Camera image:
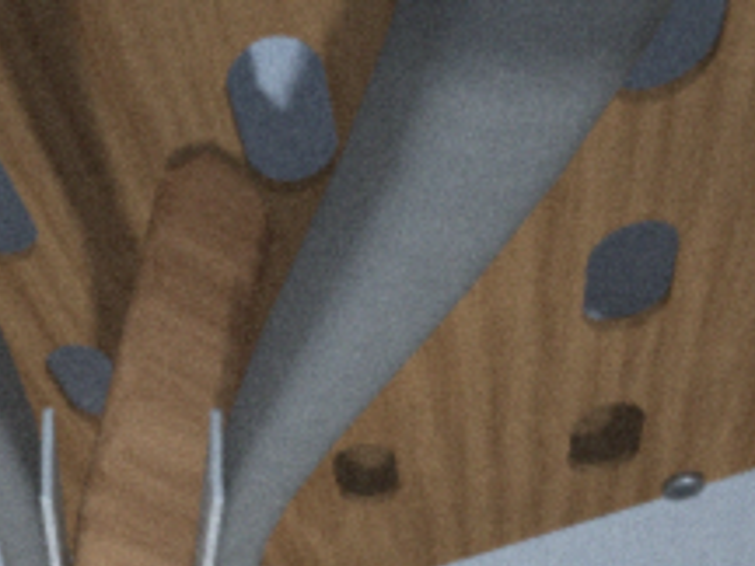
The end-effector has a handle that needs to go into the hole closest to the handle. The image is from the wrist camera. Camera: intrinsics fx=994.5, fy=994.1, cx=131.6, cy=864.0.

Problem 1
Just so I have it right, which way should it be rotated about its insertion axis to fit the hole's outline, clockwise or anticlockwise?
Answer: Clockwise

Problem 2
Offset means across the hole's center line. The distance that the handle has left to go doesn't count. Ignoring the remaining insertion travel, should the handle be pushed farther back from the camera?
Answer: No.

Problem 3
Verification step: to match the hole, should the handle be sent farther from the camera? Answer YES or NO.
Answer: NO

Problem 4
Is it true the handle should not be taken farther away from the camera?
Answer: Yes

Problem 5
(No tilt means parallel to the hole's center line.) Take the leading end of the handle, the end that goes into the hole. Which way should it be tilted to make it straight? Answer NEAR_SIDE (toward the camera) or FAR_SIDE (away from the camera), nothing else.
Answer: FAR_SIDE

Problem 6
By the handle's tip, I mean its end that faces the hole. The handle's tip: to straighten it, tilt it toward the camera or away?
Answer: Away, by 4°.

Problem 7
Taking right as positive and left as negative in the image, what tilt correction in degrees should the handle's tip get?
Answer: -10°

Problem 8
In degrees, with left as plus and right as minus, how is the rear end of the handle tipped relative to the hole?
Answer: +10°

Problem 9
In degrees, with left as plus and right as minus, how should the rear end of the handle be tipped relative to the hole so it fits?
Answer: -10°

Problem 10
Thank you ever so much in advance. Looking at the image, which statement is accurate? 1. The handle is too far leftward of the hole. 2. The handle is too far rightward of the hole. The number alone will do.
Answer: 1

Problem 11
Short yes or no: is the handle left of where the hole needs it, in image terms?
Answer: Yes

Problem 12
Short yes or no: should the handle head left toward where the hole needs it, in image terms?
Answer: No
